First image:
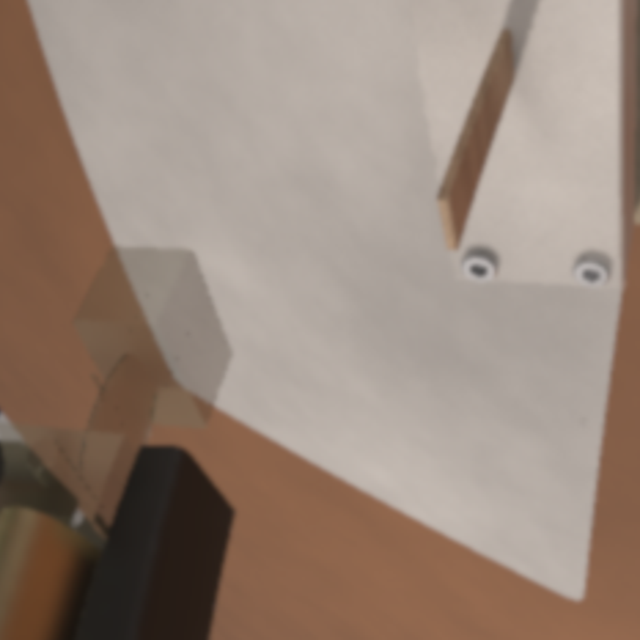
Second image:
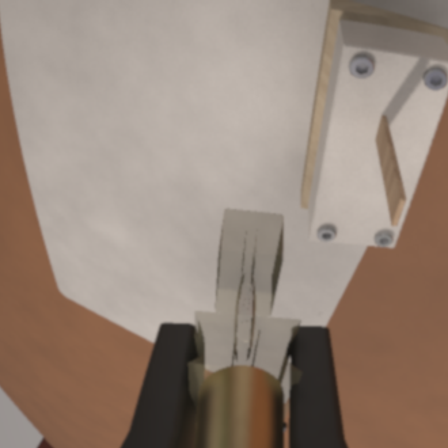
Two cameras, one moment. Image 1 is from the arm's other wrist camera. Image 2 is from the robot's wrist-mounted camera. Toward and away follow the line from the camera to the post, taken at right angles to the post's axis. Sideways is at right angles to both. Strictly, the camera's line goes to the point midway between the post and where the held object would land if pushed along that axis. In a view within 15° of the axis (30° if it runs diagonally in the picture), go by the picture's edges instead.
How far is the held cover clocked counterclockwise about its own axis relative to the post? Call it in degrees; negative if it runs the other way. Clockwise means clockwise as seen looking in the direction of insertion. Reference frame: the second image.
-4

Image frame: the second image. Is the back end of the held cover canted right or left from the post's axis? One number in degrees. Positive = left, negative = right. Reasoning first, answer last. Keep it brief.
Leading end at (249, 243)
30 mm back along its center line: (242, 370)
If it were straight, that would be at (239, 370)
The difference has a component of 2.9 px right
At about 5.65 px/mm, that's 2.9 / 5.65 = 0.5 mm
Its back end leans asin(0.5 / 30) = 1° that way, so its leading end points left
Final answer: -1

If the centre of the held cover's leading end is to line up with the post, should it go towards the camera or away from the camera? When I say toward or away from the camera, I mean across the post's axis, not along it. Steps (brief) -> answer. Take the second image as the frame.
The second image: leading end at (249, 243), post at (399, 213)
The first image: leading end at (173, 301), post at (447, 225)
Let g be the gap along the axis, d the offset away from the second image's camera, and s the offset to the right in the second image
s ≈ -33.2 mm
In the second image it looks -0.1 mm out along the axis: 0.69 g + 0.71 d + 0.15 s = -0.1
In the first image it looks -30.6 mm across the axis (right is positive): 0.54 d + 0.84 s = -30.6
Solving: g = 12.2 mm, d = -5.0 mm
Final answer: away

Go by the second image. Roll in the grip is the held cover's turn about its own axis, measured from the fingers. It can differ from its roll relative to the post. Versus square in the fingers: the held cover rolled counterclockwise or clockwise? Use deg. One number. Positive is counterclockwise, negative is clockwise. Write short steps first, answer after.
Across its leading end, its midline runs from (221, 241) to (277, 246)
Square in the fingers, that would run from (221, 244) to (277, 243)
So it's rolled about 9° clockwise
Final answer: -9

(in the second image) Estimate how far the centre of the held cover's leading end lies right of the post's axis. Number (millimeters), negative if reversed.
-33.2
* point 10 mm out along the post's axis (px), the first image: (427, 287)
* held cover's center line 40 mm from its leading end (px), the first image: (60, 604)
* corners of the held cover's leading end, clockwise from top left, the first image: (109, 244), (194, 247), (234, 355), (156, 349)
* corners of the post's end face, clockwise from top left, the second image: (400, 199), (406, 199), (397, 227), (391, 226)
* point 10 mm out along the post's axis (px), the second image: (405, 244)
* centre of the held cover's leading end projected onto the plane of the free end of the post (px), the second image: (253, 205)
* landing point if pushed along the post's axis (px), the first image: (208, 231)
